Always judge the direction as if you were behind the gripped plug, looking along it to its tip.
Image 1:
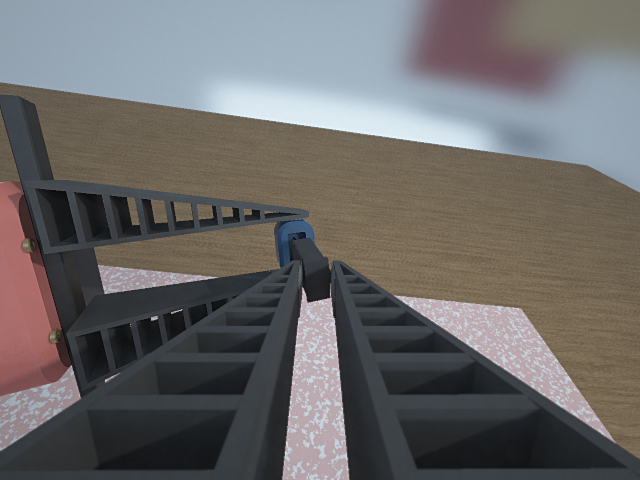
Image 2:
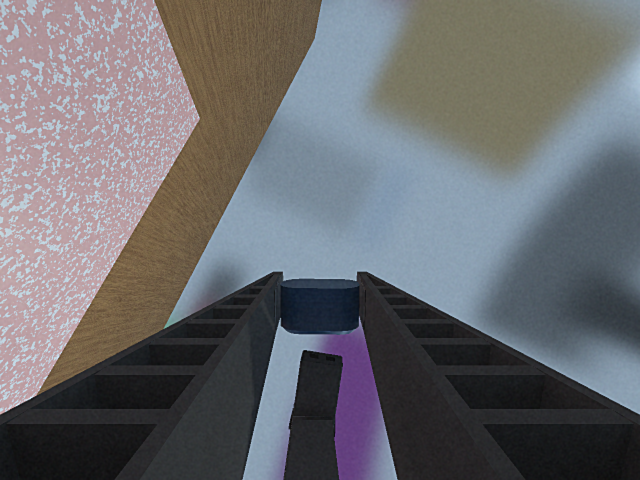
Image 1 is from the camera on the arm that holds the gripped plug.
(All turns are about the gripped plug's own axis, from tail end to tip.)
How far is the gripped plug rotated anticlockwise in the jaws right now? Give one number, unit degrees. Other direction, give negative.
4.3
